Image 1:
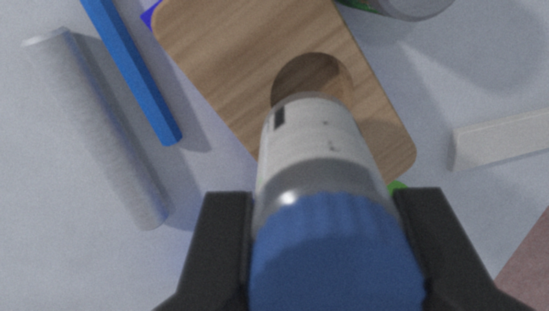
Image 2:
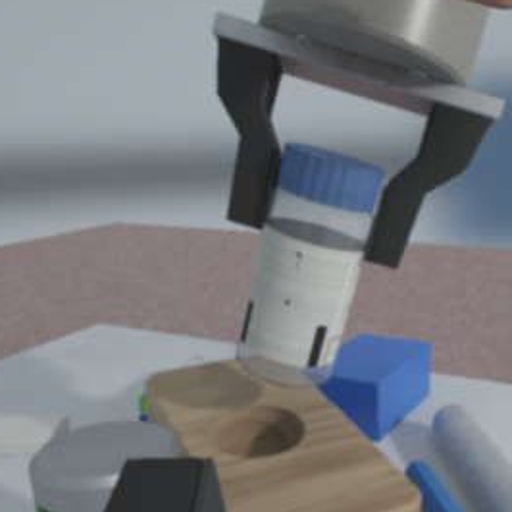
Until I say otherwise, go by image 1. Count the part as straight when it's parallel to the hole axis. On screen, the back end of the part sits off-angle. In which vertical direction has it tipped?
Down
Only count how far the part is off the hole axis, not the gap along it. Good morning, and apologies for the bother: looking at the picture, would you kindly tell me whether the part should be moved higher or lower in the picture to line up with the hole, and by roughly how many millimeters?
Higher, by 8.4 mm
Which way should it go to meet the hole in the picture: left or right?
Right
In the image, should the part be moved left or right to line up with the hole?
Right
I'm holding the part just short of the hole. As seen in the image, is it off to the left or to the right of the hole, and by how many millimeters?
To the left, 7.2 mm
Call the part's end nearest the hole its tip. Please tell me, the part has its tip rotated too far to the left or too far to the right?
Too far to the right.
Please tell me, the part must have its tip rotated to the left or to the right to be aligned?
To the left.
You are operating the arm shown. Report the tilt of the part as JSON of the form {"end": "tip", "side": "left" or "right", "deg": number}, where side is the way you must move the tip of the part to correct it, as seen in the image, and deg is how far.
{"end": "tip", "side": "left", "deg": 12.3}
